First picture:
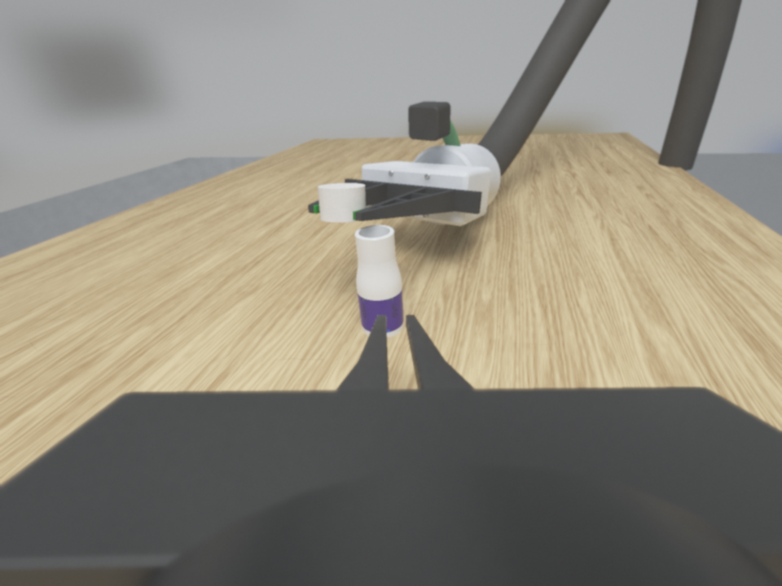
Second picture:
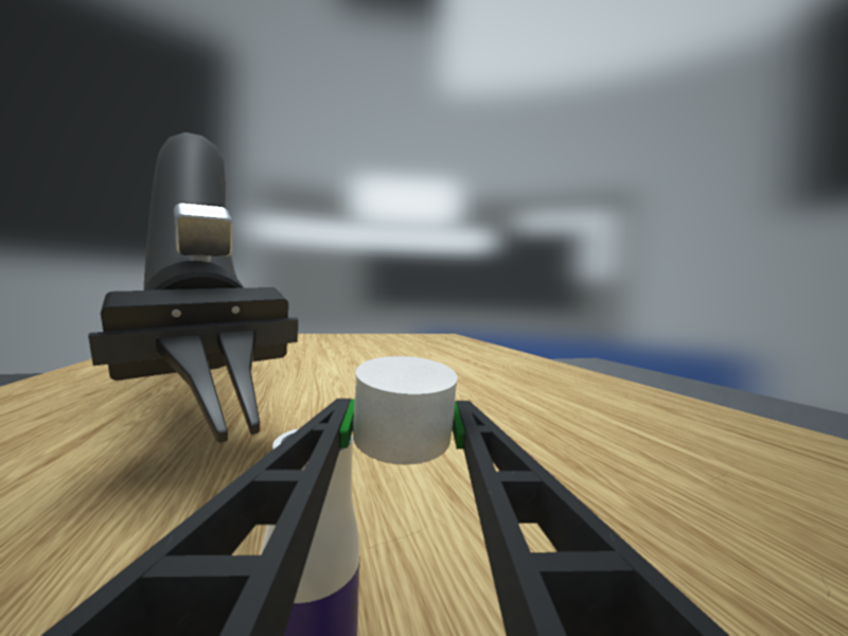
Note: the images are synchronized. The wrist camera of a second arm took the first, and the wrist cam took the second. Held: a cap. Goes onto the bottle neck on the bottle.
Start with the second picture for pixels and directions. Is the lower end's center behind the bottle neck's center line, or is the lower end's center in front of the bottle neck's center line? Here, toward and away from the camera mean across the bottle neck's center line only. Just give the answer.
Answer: In front
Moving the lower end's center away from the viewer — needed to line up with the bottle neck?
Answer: Yes
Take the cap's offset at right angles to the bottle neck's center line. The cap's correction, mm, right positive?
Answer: -26.9 mm
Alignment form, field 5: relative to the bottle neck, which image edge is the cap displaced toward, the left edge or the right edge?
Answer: Right edge
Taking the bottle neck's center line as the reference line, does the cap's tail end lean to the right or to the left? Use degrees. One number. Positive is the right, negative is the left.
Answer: 1
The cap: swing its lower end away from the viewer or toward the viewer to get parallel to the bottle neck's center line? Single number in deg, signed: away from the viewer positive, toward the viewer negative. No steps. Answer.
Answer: -9
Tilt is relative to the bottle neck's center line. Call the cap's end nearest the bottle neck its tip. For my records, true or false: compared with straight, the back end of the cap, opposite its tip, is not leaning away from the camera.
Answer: True
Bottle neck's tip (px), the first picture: (374, 231)
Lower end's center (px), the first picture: (343, 218)
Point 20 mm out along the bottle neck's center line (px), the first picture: (371, 199)
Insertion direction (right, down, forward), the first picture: [0.06, 0.86, 0.51]
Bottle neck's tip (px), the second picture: (314, 439)
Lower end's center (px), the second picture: (402, 436)
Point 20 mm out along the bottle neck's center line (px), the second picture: (315, 376)
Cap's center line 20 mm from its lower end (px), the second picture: (407, 374)
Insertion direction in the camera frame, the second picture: [-0.04, 1.00, 0.04]
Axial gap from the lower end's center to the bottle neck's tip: 3.3 mm
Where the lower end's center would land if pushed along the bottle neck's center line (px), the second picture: (401, 446)
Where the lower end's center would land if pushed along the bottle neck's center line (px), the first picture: (344, 223)
